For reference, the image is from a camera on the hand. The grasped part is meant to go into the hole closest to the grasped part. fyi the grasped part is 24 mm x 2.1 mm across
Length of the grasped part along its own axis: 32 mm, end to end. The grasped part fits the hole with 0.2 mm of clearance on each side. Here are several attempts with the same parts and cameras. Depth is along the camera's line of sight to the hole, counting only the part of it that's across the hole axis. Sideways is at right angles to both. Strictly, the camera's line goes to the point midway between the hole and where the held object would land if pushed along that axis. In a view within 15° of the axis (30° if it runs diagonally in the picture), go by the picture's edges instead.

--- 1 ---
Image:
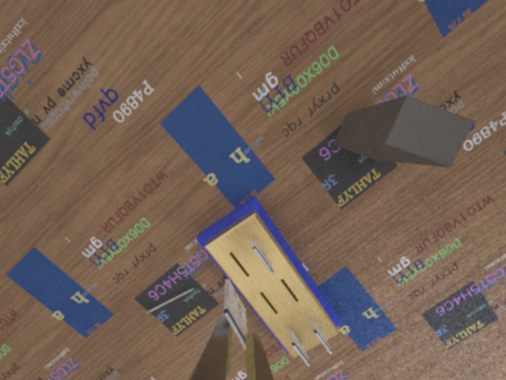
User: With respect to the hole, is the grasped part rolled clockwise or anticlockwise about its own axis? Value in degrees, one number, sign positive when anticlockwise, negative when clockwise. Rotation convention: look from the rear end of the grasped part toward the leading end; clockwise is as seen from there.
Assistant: -9
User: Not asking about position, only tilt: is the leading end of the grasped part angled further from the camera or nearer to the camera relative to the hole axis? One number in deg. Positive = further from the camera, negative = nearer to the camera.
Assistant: 0
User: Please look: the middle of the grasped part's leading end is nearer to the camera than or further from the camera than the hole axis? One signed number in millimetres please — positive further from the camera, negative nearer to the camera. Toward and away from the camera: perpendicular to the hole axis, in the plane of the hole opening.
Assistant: 0
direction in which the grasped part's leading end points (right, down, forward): [-0.02, -0.28, 0.96]

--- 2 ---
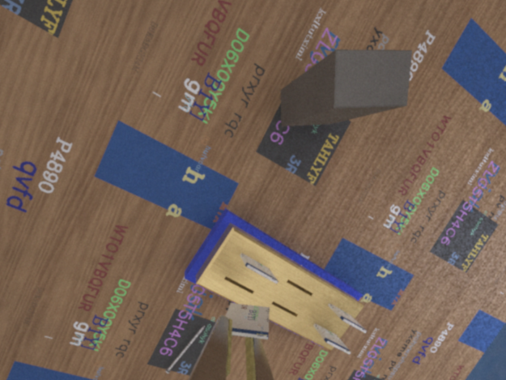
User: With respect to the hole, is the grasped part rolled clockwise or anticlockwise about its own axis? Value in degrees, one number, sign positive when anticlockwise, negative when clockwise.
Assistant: 30
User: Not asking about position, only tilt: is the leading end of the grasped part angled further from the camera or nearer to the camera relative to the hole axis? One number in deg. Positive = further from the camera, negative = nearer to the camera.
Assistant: 14
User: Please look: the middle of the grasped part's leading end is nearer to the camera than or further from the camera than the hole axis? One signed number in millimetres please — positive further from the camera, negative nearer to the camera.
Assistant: 3
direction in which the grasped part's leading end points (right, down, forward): [0.14, -0.10, 0.99]

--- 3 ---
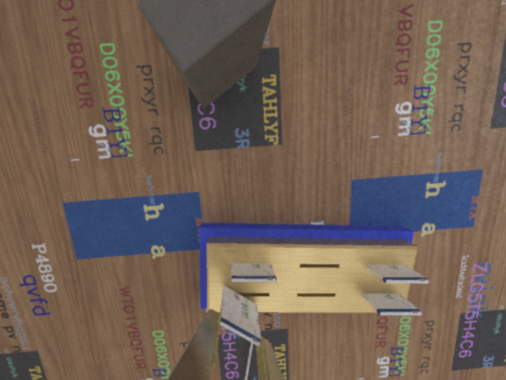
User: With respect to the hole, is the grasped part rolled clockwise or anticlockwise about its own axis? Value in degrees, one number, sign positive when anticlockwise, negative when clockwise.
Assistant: -32
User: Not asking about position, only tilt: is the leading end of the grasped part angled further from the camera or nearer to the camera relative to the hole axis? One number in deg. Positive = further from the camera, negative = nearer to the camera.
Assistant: -3
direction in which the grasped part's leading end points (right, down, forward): [0.00, -0.29, 0.96]

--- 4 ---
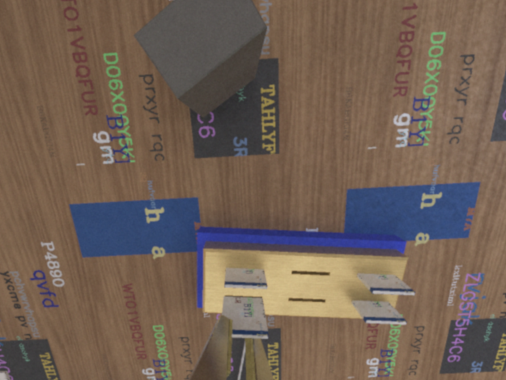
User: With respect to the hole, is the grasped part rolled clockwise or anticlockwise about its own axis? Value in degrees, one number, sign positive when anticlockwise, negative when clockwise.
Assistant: 0
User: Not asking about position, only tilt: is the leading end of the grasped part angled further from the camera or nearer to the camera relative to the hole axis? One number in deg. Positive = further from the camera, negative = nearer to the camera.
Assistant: 0
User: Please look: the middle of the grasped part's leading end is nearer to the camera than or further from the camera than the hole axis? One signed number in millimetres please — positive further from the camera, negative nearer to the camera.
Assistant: -5
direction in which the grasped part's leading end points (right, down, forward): [0.00, -0.29, 0.96]

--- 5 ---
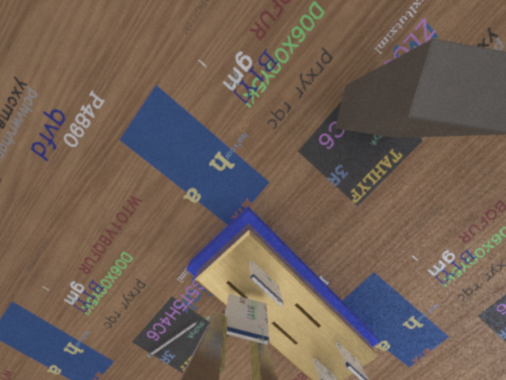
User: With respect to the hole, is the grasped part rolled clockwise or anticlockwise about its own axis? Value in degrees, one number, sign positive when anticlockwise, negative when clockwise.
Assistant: 31
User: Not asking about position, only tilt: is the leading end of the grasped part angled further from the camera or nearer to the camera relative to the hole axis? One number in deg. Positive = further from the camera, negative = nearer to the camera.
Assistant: 1
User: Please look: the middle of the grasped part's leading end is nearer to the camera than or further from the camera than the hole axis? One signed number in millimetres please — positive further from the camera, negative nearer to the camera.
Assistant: 2
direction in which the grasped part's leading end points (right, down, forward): [0.06, -0.28, 0.96]

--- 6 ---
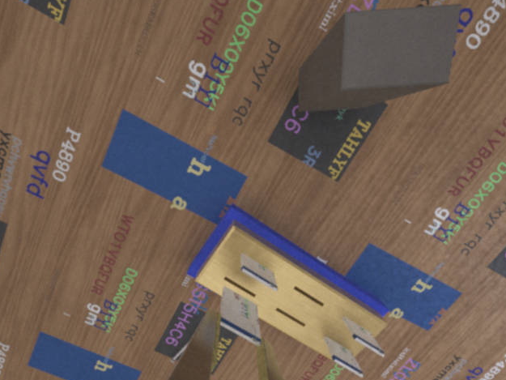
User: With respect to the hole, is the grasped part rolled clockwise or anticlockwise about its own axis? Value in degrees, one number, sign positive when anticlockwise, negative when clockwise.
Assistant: 0
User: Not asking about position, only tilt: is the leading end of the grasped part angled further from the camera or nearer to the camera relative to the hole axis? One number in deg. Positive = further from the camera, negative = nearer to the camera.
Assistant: 0
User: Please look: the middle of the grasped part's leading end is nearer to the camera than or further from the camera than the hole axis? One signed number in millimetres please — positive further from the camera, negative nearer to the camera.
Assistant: 0
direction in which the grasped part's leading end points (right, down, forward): [0.00, -0.29, 0.96]

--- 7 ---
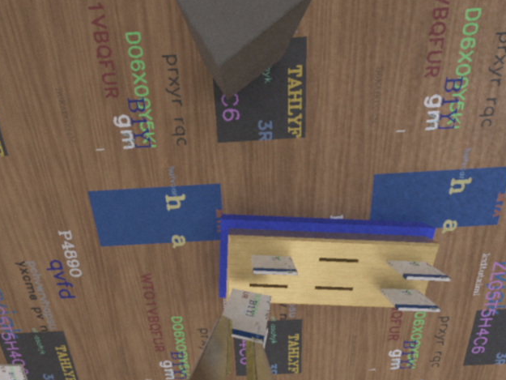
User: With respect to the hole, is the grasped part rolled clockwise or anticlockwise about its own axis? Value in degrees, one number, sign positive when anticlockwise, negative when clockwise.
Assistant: -1
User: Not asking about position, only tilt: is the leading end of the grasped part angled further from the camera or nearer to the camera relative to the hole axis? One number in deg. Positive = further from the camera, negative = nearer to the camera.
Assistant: -7
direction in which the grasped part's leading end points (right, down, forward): [0.24, -0.43, 0.87]

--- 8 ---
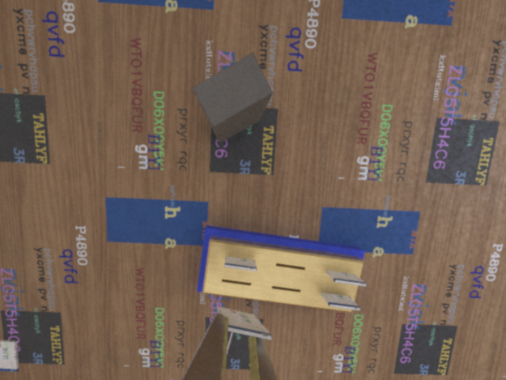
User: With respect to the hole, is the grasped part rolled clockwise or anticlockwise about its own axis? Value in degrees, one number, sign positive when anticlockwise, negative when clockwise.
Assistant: -9
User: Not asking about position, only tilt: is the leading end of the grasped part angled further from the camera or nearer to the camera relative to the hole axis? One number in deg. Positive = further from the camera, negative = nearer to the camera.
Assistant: 10
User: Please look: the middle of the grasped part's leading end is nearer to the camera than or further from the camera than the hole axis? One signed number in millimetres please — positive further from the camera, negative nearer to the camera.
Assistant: -3
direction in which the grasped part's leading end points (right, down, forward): [-0.23, 0.02, 0.97]
